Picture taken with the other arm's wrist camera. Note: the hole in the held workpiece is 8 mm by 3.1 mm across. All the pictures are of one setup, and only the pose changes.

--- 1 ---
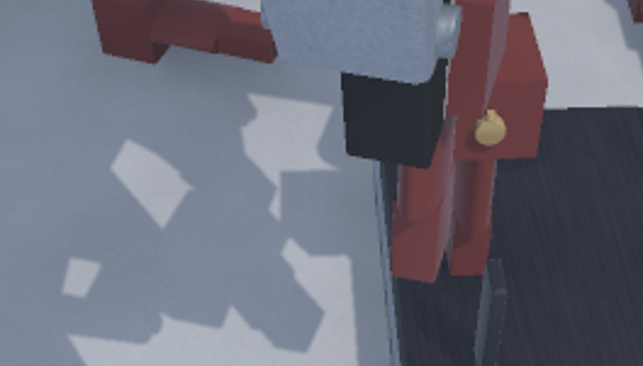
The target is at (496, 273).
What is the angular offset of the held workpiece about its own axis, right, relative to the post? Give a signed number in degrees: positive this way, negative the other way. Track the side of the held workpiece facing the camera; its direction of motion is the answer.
-18
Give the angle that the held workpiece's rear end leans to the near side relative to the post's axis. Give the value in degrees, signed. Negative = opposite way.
-6
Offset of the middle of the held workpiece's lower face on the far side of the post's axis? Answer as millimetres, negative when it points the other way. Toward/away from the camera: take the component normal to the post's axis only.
-2.1
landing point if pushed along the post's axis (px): (419, 275)
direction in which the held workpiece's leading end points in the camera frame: [-0.03, 0.73, 0.69]

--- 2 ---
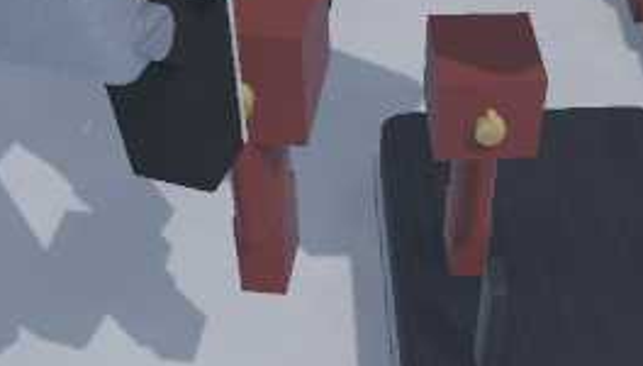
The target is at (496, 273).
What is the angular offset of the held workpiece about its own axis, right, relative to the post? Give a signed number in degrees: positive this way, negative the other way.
-11
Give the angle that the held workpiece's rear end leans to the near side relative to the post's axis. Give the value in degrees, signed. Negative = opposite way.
0
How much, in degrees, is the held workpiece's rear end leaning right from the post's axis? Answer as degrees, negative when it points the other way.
0
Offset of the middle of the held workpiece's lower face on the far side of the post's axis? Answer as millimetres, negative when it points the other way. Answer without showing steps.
-3.5
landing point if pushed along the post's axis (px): (273, 285)
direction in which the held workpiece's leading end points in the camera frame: [-0.03, 0.66, 0.75]

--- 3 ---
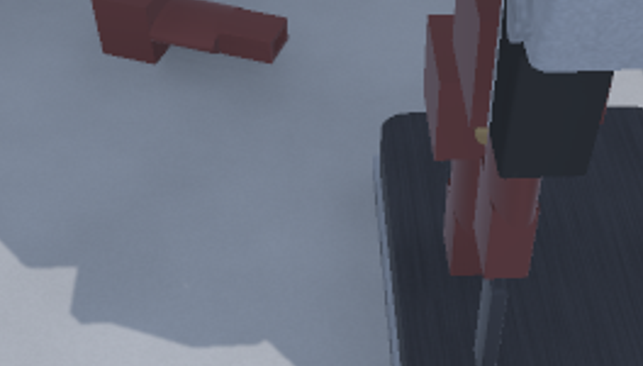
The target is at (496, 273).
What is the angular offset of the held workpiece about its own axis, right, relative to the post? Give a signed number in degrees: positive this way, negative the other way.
0
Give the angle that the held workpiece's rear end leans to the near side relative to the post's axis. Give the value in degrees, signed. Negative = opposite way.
0
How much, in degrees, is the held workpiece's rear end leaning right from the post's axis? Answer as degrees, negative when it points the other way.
0
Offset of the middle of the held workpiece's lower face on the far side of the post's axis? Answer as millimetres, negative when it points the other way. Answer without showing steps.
0.0
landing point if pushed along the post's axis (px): (496, 273)
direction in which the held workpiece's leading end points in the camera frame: [-0.03, 0.66, 0.75]
